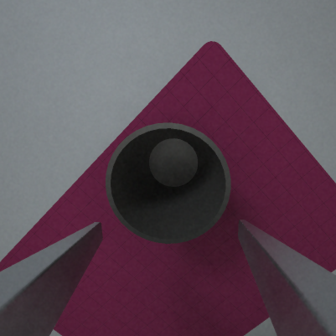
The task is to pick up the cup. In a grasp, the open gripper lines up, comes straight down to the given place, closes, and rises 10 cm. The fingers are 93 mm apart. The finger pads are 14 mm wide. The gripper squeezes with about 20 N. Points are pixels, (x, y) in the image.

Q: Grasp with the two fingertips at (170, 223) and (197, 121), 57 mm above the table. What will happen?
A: It's held firmly, and lifts cleanly.
